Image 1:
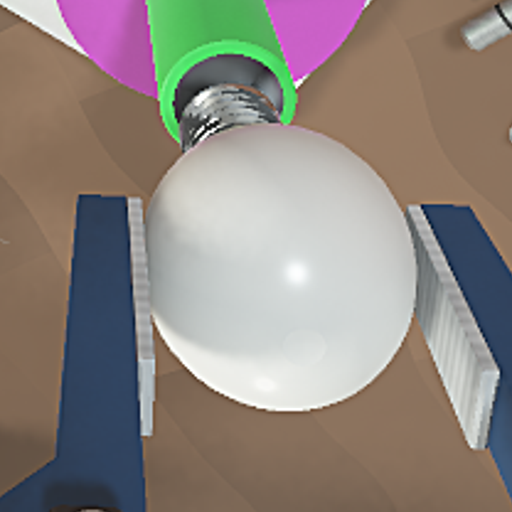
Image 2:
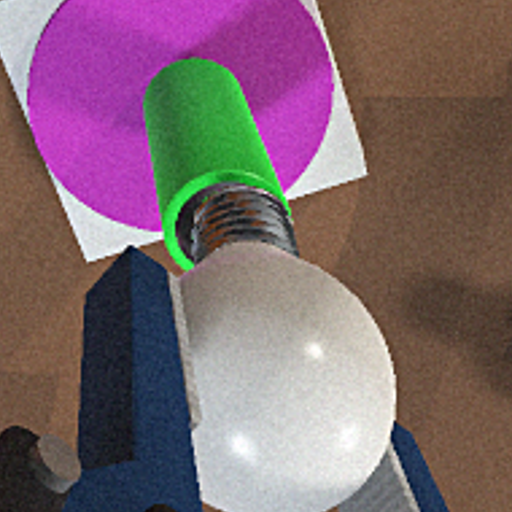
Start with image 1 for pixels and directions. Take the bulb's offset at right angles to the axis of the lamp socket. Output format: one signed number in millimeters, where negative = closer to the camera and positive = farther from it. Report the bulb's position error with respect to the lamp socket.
2.9
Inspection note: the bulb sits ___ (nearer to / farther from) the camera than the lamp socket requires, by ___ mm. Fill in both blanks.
Farther from, 2.9 mm
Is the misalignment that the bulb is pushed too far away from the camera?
Yes
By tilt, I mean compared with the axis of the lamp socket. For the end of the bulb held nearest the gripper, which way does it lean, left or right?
right
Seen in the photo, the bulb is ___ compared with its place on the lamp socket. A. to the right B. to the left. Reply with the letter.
B
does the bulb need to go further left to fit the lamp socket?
no
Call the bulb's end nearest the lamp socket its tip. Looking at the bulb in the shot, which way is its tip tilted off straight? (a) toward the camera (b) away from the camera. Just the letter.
b
